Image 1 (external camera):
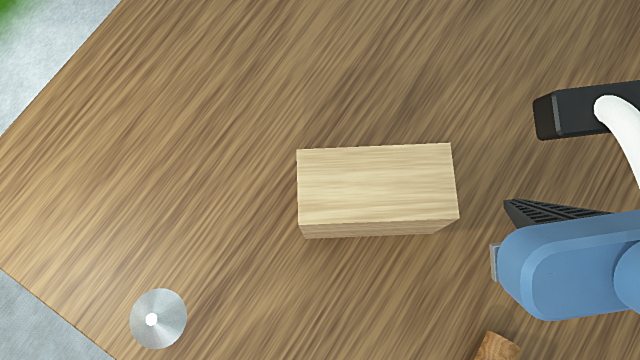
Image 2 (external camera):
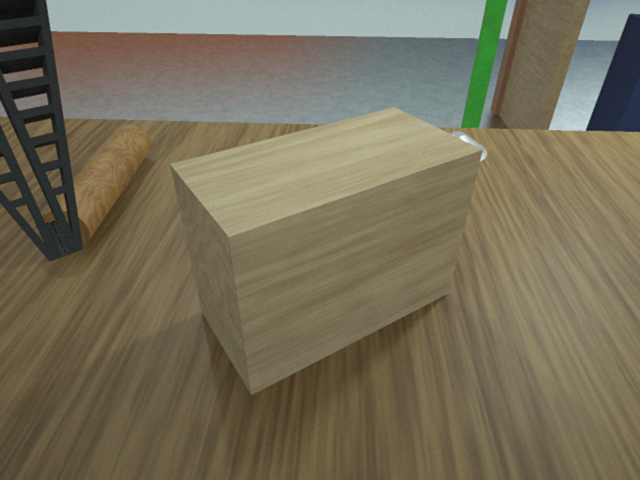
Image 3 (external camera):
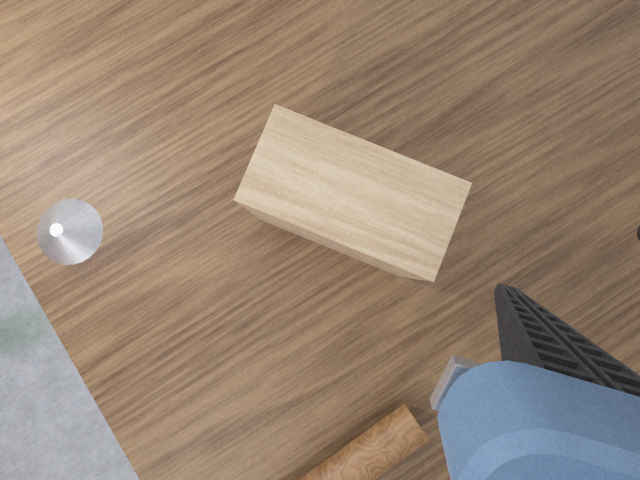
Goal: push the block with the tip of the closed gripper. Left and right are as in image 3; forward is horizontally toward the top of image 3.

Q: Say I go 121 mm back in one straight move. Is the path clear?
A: Yes
